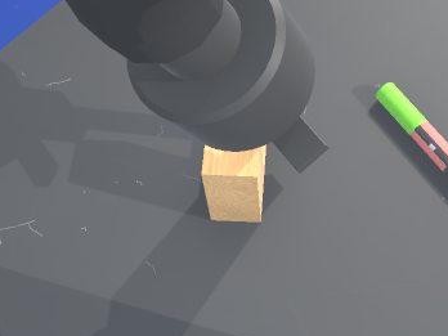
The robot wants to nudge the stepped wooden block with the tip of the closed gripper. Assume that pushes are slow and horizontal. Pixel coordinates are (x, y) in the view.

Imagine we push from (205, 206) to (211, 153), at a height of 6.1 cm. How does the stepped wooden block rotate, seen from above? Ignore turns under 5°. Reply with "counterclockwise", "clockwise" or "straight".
clockwise
